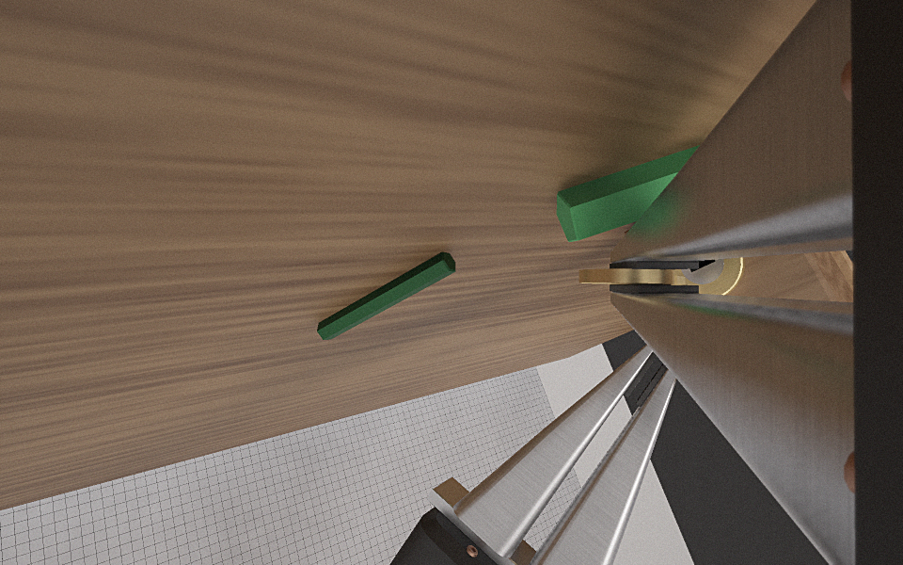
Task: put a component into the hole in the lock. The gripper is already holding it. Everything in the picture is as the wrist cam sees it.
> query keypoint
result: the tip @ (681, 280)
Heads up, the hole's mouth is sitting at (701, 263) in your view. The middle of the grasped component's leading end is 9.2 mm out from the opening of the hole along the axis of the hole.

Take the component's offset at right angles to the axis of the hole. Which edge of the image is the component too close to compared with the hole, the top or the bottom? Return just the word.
bottom

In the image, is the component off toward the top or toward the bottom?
Bottom

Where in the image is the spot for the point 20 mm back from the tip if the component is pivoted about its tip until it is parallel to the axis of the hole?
(654, 283)

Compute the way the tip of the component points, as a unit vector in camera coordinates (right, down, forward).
[0.73, 0.03, 0.68]

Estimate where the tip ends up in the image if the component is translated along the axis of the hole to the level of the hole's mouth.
(692, 279)

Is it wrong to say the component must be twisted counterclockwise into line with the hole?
No

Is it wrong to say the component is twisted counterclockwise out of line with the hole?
Yes

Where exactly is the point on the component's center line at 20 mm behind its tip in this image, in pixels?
(653, 279)

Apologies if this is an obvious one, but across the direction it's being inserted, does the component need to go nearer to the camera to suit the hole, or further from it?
nearer

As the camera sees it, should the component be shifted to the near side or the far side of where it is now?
the near side
